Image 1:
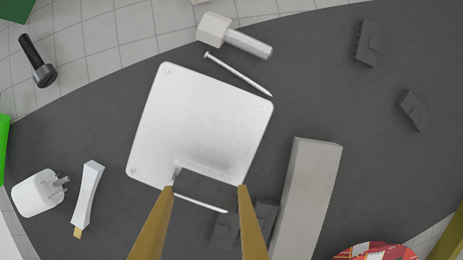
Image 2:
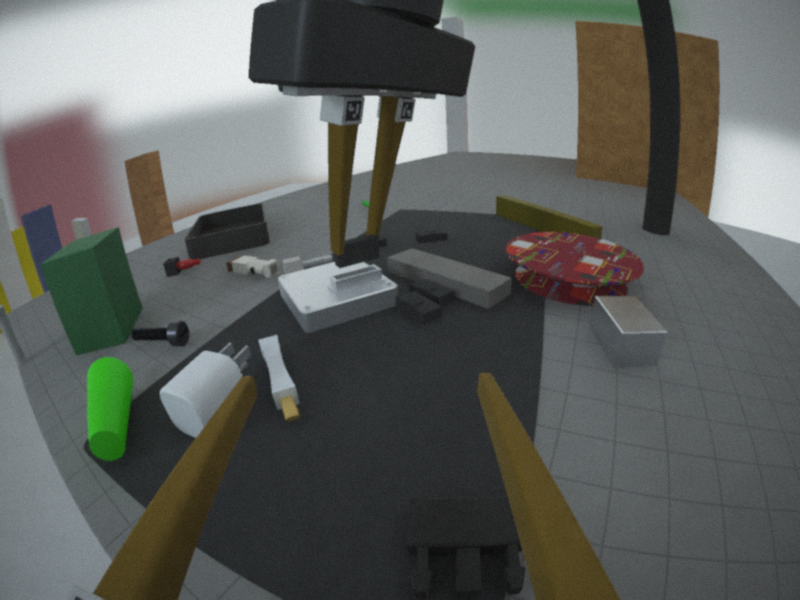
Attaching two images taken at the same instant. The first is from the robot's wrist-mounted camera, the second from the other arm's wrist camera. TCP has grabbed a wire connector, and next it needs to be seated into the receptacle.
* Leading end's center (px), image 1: (207, 183)
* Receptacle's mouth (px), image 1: (199, 183)
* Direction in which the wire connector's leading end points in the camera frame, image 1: [-0.01, -0.17, 0.99]
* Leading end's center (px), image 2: (357, 261)
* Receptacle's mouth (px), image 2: (355, 272)
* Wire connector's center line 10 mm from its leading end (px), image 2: (356, 249)
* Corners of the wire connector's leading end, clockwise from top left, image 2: (335, 265), (374, 255), (379, 258), (339, 268)
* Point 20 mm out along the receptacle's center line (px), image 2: (352, 246)
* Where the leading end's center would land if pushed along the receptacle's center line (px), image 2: (358, 269)
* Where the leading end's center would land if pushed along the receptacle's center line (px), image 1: (208, 179)
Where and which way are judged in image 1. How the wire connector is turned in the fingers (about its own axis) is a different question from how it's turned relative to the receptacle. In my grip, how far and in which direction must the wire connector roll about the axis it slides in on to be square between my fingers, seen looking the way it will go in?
22° counterclockwise
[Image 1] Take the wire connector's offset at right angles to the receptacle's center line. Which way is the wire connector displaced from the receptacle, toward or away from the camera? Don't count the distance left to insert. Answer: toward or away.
toward
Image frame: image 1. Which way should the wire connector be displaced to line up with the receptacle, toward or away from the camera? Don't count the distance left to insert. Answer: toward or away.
away
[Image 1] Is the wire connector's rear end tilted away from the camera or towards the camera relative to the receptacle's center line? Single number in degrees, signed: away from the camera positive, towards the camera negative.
+1
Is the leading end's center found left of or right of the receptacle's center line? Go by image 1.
Right
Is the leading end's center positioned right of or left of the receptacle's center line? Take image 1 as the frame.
Right
